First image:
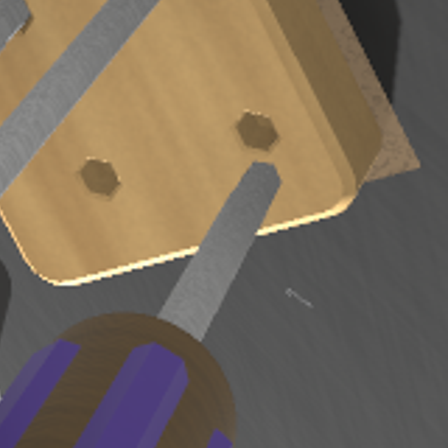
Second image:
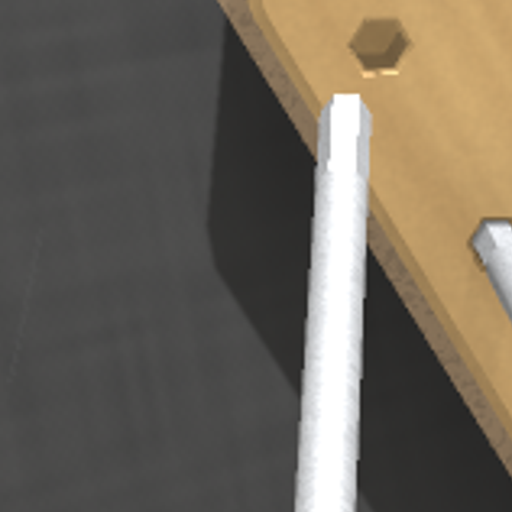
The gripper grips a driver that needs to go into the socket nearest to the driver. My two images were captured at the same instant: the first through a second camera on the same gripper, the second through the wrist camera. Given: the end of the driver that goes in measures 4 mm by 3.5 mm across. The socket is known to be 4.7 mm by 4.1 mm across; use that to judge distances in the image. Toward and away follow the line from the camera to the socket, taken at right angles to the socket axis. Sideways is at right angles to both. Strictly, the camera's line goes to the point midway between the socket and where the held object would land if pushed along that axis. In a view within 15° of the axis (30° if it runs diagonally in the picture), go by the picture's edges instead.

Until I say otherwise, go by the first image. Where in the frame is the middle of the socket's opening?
[255, 133]
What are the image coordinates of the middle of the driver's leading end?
[262, 179]
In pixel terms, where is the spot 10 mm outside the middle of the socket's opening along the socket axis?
[222, 183]
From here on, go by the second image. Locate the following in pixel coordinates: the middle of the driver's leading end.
[345, 111]
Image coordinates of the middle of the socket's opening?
[380, 46]
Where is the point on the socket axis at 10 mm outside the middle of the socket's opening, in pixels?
[399, 84]
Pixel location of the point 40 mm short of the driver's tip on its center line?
[327, 459]
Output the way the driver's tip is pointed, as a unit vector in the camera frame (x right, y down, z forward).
[-0.05, -0.61, 0.79]
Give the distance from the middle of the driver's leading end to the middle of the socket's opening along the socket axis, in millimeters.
10.5 mm
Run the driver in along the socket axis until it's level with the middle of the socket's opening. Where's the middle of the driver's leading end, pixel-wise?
[327, 71]
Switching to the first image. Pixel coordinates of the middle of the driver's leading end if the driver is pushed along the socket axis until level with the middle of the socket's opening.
[296, 126]
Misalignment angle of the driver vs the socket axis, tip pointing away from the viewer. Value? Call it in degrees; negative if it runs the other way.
20
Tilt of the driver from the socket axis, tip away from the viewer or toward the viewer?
Away
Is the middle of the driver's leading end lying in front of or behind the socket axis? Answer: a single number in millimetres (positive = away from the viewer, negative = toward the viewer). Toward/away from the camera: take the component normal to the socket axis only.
-3.6
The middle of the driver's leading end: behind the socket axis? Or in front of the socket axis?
In front
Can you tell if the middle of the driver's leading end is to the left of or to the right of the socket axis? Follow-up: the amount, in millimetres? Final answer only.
Right, 3.1 mm
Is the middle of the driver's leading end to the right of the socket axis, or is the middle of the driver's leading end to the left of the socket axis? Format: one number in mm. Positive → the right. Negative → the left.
3.1
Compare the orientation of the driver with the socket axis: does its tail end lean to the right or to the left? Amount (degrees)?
Right, 1°
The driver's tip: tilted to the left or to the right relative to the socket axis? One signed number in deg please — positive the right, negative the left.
-1
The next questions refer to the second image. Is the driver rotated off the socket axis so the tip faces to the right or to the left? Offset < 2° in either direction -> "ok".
Right
